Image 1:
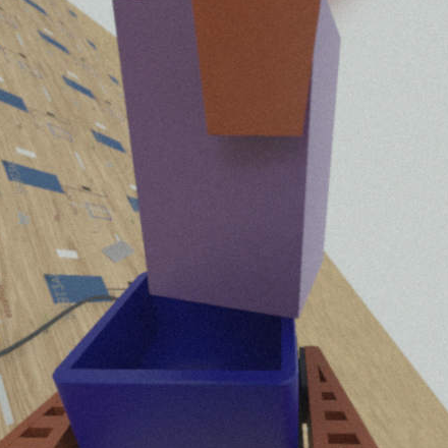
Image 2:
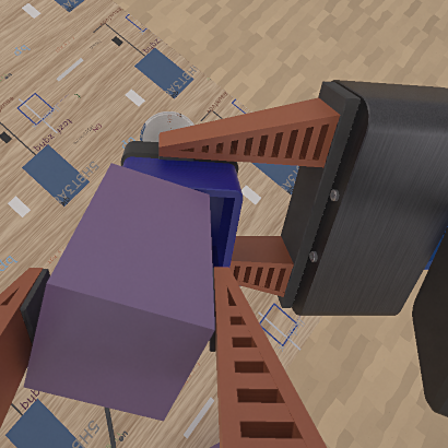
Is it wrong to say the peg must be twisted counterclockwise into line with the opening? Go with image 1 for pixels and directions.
No

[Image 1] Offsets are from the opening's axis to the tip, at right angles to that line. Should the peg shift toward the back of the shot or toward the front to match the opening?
Toward the front

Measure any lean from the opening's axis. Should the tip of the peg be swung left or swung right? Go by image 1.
It should be swung right.

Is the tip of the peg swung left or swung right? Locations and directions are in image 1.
It's swung left.

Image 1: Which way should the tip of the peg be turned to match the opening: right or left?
Right

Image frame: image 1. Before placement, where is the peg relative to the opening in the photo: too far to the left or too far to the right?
It's too far to the right.

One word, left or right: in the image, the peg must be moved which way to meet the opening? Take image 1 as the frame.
left

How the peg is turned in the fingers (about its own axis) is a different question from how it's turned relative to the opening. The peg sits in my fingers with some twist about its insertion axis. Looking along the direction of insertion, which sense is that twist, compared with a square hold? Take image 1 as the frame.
Clockwise

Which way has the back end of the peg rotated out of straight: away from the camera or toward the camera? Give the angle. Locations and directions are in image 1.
Away from the camera, 3°

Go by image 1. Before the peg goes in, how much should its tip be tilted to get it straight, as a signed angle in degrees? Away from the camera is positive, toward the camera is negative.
+3°

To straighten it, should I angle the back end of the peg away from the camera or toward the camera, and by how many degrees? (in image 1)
Toward the camera, 3 degrees
